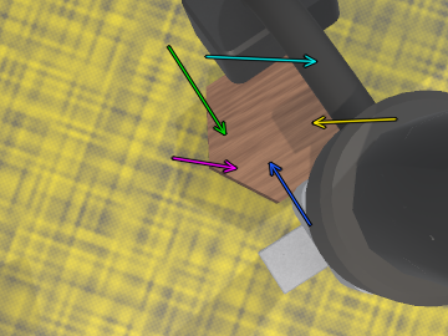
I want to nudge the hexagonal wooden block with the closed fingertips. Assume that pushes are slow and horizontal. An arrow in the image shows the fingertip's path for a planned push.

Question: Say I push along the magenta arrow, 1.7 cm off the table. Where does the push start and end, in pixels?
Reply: From (173, 158) to (235, 168)

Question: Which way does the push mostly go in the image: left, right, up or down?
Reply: right

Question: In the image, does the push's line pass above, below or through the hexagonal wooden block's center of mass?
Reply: Below it

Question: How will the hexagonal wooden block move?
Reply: It slides, and turns counterclockwise by about 20° (seen from above).
